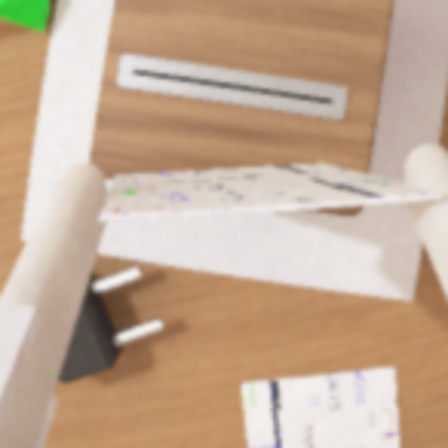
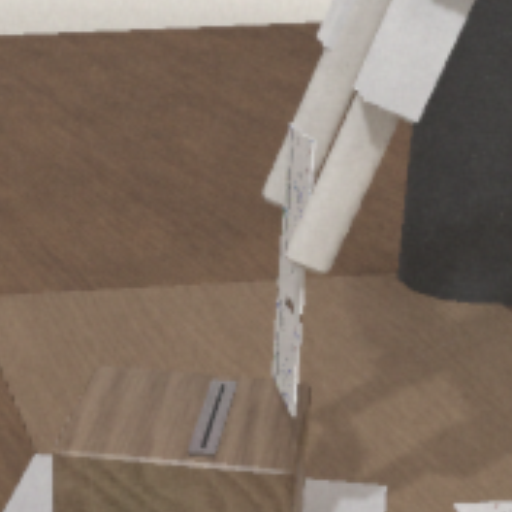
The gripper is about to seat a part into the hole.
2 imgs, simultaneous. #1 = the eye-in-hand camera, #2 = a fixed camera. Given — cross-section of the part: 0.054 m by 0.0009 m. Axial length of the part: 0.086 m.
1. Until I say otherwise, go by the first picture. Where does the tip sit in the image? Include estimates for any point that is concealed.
(219, 171)

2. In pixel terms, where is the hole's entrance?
(232, 86)

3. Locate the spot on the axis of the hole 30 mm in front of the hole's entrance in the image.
(228, 78)

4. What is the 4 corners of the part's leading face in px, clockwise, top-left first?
(120, 175), (316, 163), (316, 167), (120, 178)

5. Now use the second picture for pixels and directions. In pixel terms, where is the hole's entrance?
(213, 414)

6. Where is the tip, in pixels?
(282, 395)

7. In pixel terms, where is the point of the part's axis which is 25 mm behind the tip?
(288, 321)

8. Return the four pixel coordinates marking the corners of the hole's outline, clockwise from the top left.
(220, 385), (225, 385), (205, 447), (200, 447)

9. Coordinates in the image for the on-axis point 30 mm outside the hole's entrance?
(217, 330)

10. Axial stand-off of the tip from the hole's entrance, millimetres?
9 mm

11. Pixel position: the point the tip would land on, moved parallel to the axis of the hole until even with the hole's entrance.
(281, 420)

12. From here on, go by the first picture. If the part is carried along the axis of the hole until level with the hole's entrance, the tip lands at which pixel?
(221, 169)

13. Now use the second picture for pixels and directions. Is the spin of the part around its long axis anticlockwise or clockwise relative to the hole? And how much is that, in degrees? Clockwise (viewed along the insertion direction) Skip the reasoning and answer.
Anticlockwise, 11.7°

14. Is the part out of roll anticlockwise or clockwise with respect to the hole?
Anticlockwise

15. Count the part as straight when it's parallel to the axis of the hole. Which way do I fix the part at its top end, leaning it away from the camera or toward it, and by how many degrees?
Toward the camera, 8.3°

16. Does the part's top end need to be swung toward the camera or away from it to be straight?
The top end needs to be swung toward the camera.

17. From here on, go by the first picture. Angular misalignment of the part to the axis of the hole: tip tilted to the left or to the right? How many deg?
Left, 8.2°

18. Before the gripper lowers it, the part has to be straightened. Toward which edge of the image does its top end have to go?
Left
